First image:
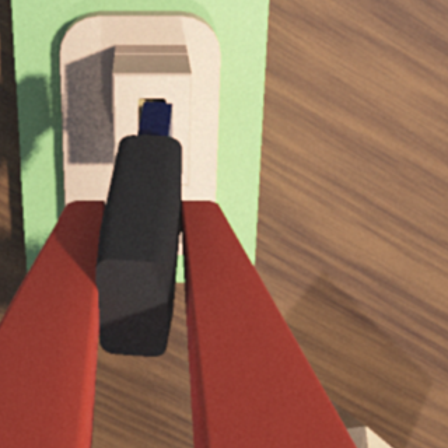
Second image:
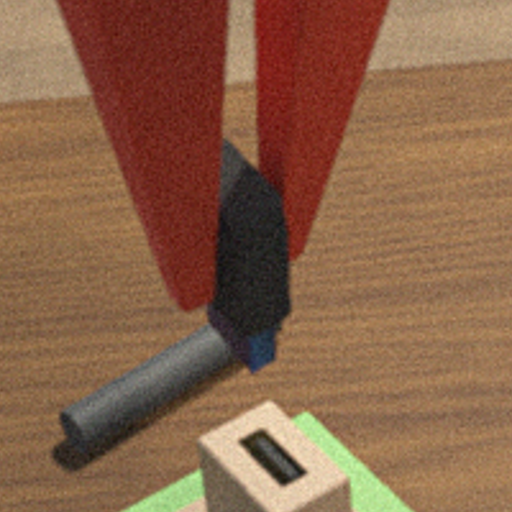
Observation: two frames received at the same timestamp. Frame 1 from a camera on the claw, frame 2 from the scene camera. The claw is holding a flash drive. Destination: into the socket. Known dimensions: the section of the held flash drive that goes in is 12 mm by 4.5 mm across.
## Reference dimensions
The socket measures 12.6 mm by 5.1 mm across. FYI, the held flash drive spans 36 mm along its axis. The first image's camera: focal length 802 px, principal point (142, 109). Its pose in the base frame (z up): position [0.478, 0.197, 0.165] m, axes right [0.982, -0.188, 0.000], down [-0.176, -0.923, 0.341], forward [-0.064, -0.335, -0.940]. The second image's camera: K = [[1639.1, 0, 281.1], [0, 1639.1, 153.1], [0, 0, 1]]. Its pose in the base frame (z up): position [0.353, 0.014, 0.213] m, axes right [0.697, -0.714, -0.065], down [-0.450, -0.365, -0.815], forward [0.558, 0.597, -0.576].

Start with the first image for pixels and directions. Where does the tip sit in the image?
(157, 135)
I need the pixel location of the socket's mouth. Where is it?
(152, 131)
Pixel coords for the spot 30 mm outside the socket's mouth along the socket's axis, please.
(154, 209)
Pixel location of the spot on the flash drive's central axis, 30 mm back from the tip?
(137, 272)
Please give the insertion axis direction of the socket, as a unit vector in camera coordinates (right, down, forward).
[0.00, -0.34, 0.94]
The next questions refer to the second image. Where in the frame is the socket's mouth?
(272, 457)
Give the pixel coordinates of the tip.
(241, 340)
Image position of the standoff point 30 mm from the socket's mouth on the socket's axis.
(257, 305)
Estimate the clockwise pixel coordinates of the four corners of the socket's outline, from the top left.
(235, 441), (262, 426), (310, 473), (282, 489)
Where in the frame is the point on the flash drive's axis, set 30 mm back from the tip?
(232, 210)
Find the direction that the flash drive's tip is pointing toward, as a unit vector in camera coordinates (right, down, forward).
[0.02, 0.67, 0.75]
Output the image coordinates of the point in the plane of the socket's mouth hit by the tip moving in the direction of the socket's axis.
(251, 430)
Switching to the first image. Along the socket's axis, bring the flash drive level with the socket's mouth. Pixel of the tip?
(156, 95)
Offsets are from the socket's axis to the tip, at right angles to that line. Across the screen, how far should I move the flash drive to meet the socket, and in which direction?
0.9 mm to the left
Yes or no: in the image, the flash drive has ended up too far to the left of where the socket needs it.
No
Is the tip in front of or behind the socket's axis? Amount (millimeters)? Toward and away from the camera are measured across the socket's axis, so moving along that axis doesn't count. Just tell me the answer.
In front, 6.7 mm
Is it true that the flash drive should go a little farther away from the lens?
Yes
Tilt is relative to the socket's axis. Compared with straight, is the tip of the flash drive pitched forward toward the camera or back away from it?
The tip is pitched forward toward the camera.
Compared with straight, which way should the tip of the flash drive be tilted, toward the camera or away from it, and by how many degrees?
Away from the camera, 11.8°
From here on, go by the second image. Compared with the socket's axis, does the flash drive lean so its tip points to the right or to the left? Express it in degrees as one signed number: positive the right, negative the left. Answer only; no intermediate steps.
-1.2
